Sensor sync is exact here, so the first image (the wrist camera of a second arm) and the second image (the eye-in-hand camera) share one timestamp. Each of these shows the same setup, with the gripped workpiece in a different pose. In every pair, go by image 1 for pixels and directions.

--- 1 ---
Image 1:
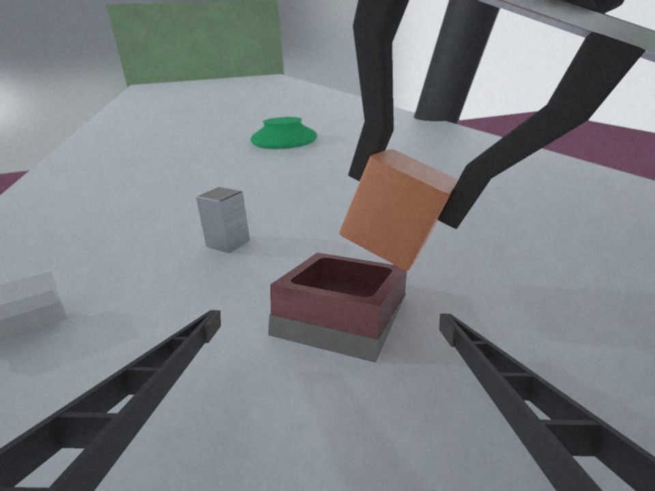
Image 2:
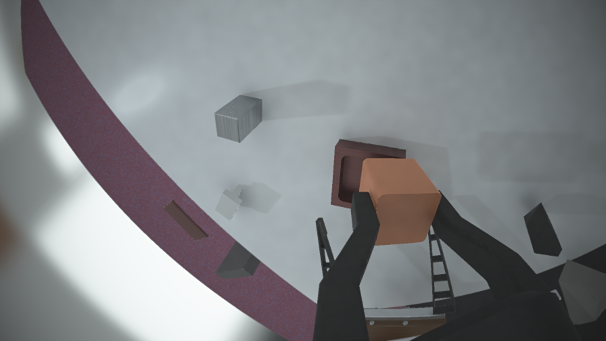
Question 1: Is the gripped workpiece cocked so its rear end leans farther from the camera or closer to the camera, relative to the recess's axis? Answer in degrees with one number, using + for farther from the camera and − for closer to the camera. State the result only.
-8
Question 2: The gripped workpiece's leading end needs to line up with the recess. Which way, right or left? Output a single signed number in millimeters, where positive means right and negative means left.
-17.0
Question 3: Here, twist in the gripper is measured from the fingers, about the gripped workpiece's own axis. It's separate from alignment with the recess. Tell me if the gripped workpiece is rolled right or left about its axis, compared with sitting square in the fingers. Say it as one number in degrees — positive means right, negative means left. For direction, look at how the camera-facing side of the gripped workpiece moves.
0
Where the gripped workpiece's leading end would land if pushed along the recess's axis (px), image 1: (380, 271)
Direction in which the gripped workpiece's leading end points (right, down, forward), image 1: [-0.34, 0.83, 0.44]

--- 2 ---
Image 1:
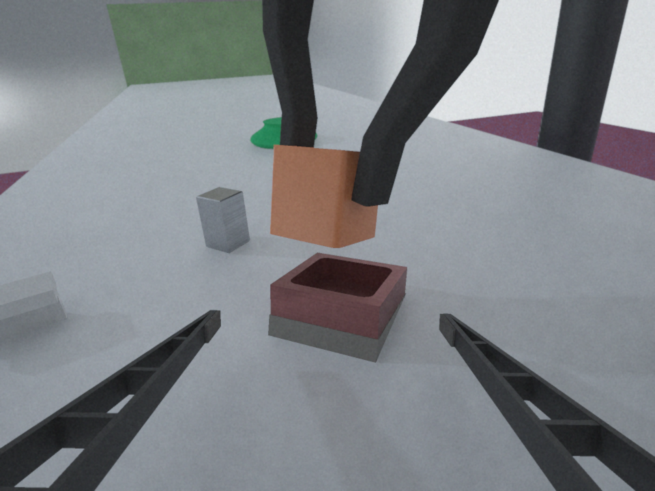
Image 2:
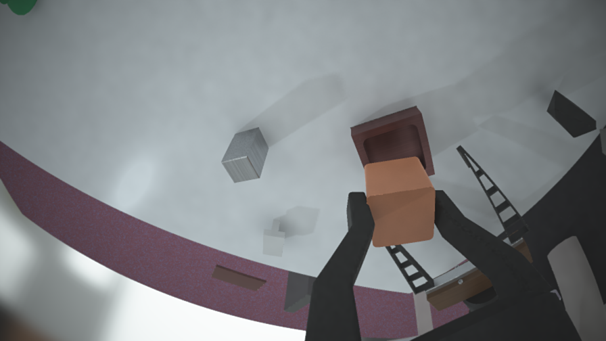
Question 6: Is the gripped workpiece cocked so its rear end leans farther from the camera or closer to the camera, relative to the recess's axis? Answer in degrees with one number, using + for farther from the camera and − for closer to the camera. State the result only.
4
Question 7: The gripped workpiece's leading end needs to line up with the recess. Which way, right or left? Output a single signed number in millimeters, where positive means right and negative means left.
9.2
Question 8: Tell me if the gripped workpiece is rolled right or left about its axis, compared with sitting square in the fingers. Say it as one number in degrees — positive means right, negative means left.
15
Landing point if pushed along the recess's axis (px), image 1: (322, 278)
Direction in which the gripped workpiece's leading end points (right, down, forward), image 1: [-0.08, 0.97, 0.23]

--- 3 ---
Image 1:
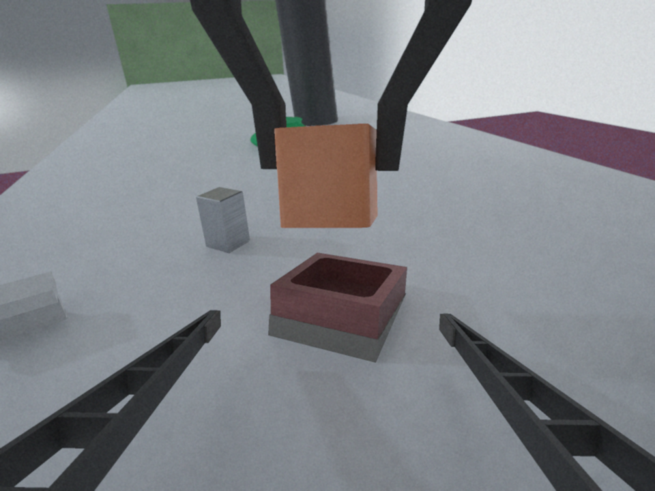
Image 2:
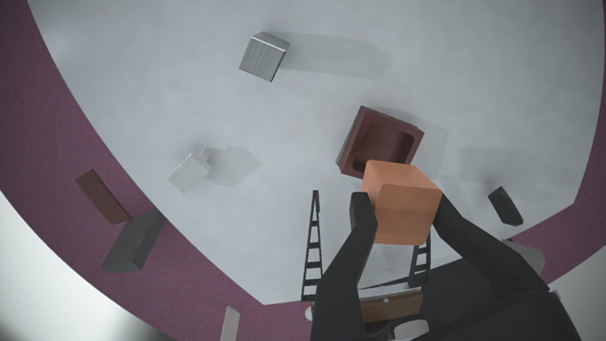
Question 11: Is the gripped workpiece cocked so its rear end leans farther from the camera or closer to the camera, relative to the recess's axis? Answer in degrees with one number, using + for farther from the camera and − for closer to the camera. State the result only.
6
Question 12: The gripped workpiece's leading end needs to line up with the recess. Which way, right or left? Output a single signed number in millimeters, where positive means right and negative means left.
5.6
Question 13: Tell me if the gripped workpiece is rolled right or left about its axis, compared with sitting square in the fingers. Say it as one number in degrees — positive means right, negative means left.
-6
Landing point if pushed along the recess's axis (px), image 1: (330, 285)
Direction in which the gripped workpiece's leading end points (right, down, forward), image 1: [0.04, 0.98, 0.20]

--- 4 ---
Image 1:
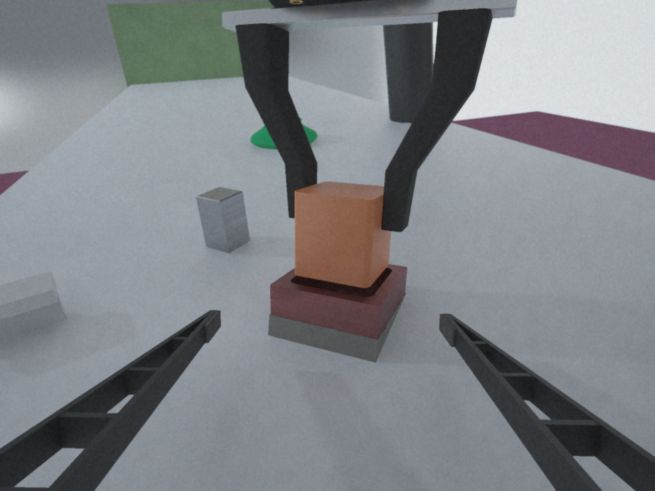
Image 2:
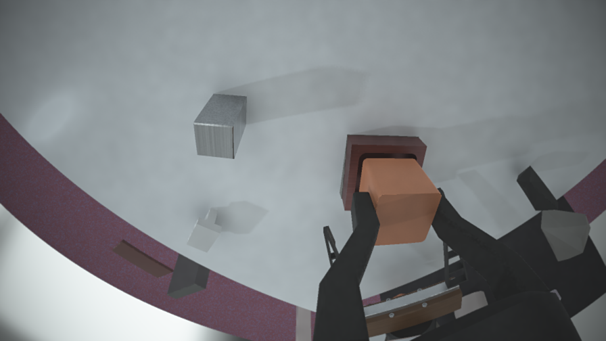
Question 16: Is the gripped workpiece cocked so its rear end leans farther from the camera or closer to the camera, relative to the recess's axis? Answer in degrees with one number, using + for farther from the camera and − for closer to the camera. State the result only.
0
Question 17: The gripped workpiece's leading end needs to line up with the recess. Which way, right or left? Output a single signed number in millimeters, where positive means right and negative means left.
0.0
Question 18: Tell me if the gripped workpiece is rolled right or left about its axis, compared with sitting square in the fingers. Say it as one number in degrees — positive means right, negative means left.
0
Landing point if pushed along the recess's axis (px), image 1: (343, 275)
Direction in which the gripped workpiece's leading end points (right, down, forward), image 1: [-0.03, 0.95, 0.30]
